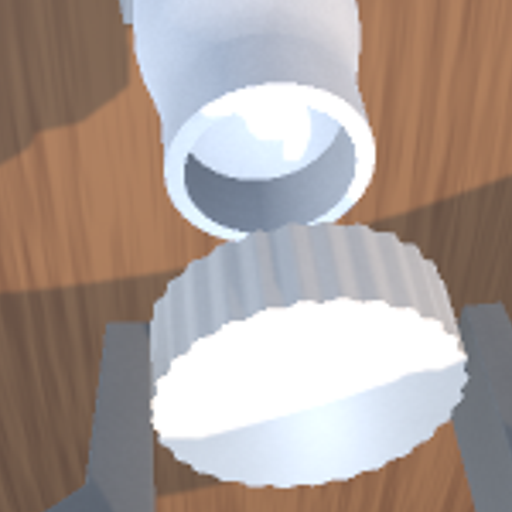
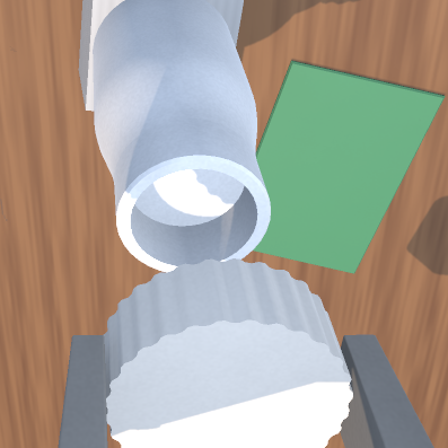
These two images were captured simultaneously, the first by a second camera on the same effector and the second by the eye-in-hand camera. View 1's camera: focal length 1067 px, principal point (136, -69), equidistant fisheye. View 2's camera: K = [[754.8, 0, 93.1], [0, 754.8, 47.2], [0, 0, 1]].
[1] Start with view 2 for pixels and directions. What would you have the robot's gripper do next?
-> It's lined up and straight, so push it straight on.
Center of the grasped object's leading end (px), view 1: (298, 328)
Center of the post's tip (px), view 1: (271, 171)
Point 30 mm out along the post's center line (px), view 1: (297, 325)
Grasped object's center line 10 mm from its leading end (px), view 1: (309, 390)
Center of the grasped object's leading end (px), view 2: (216, 343)
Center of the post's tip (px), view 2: (193, 220)
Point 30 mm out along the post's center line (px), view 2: (216, 340)
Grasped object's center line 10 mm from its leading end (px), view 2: (225, 396)
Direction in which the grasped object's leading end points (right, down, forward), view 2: [-0.01, -0.47, 0.88]
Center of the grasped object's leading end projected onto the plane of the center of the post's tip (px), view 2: (192, 219)
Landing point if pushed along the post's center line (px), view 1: (272, 171)
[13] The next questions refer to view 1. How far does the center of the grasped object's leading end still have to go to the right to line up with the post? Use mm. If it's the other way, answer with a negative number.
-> 0
